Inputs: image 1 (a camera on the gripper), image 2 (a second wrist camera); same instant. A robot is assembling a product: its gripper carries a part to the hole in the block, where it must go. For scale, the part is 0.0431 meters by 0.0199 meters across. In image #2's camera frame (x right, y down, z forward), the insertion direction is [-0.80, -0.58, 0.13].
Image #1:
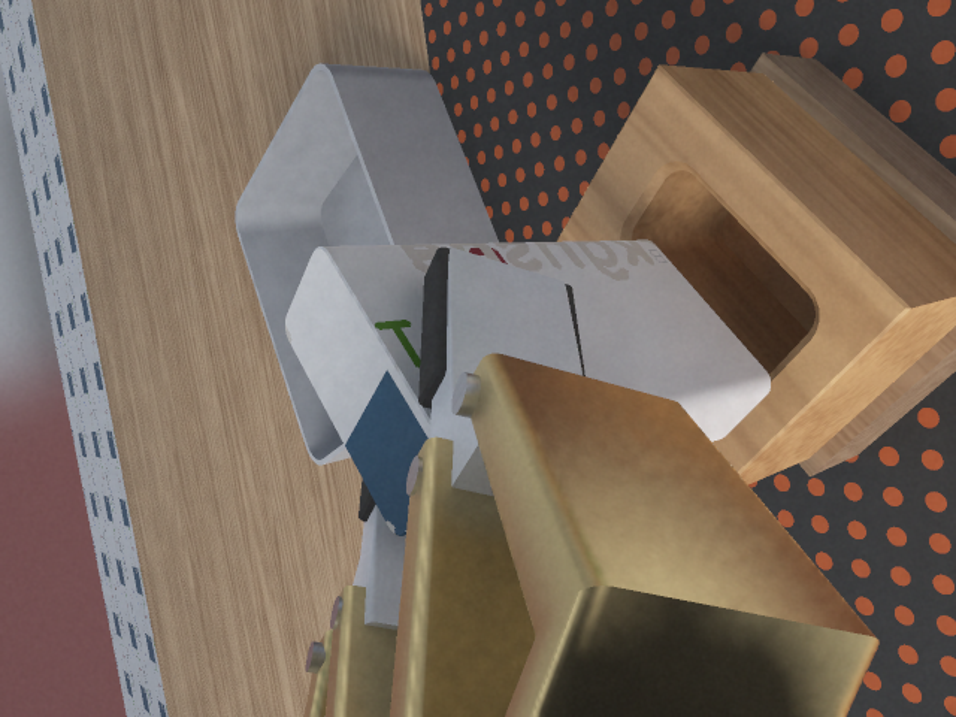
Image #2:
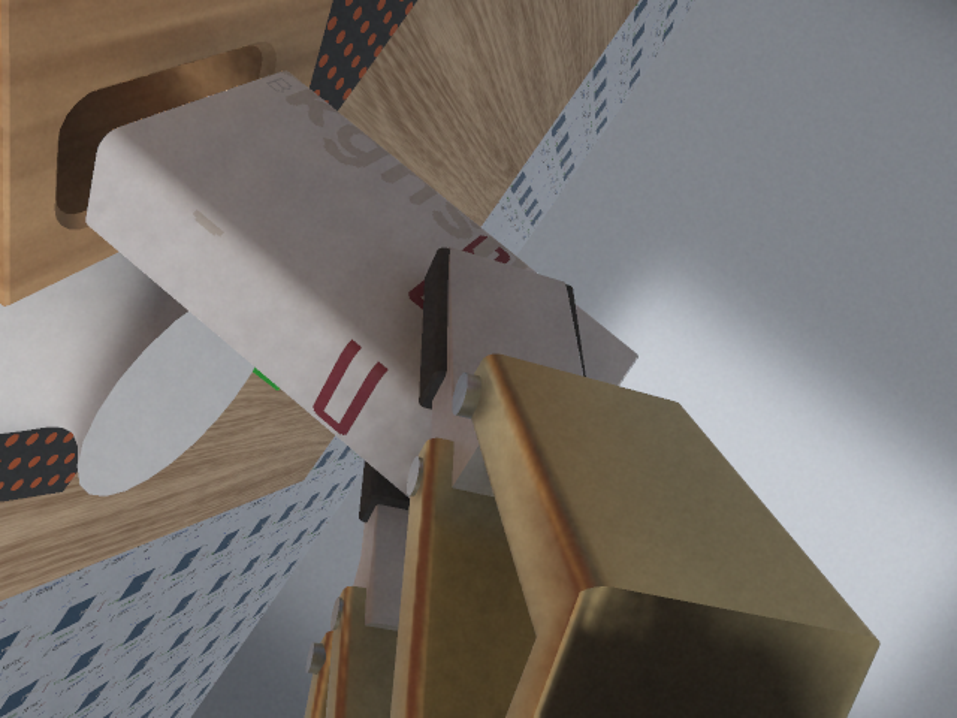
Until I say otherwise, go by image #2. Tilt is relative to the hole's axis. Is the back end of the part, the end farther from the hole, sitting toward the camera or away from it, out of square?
Away from it
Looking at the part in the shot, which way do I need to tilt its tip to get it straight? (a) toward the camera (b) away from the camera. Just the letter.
b
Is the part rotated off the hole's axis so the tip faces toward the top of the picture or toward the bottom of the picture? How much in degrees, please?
3° up
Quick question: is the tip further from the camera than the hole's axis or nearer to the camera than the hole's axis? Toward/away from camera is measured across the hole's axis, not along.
nearer
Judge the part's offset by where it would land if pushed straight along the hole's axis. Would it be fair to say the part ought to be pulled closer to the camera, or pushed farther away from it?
pushed
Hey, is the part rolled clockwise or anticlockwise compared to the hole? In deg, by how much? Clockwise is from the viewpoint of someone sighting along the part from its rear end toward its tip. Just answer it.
0°
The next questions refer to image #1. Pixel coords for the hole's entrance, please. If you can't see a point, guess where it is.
(709, 274)
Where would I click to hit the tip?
(680, 337)
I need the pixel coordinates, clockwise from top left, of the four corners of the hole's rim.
(672, 159), (821, 314), (747, 393), (618, 242)
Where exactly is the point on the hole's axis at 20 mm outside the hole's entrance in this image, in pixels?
(649, 284)
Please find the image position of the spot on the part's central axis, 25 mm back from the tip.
(603, 349)
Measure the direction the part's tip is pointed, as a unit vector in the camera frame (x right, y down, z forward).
[0.75, -0.10, 0.65]
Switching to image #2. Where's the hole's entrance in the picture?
(175, 131)
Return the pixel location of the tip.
(194, 143)
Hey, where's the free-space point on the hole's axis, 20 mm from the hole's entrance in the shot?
(258, 192)
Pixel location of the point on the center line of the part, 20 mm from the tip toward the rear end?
(284, 216)
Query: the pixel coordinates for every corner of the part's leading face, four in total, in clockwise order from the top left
(98, 132), (293, 65), (264, 150), (82, 231)
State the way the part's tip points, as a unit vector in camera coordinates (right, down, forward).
[-0.77, -0.63, 0.08]
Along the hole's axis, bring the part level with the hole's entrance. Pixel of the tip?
(143, 105)
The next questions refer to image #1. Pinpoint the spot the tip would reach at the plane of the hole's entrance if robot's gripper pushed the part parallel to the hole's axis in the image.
(713, 329)
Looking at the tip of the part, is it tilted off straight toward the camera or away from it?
Away
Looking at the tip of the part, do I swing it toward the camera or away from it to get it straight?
Toward
